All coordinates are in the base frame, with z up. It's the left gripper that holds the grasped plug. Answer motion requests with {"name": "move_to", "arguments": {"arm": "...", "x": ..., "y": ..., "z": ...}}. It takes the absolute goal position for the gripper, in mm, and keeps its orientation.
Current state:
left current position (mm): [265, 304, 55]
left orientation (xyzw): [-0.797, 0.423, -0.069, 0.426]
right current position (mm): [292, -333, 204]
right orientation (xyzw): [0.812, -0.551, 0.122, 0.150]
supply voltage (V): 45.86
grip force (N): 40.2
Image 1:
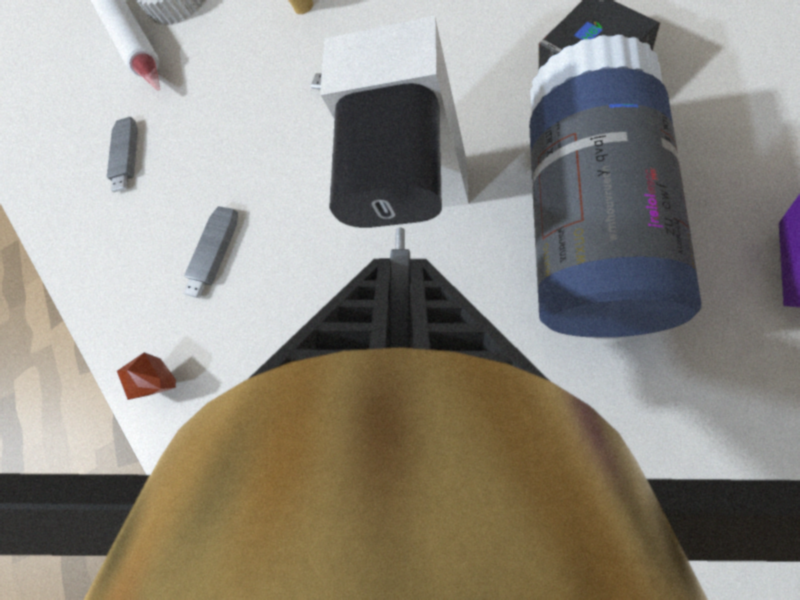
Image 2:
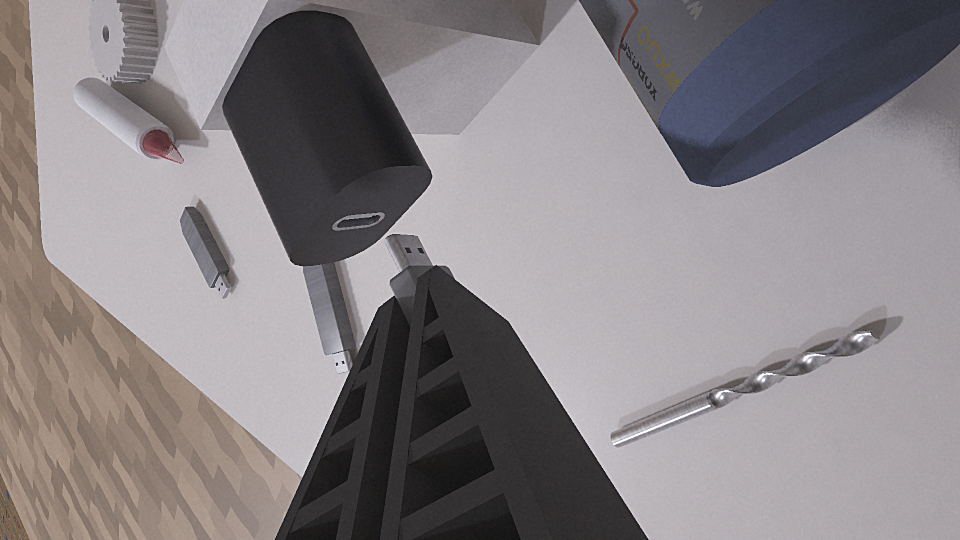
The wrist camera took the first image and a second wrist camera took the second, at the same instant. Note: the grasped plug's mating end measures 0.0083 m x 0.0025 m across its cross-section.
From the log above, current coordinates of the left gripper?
[265, 304, 55]
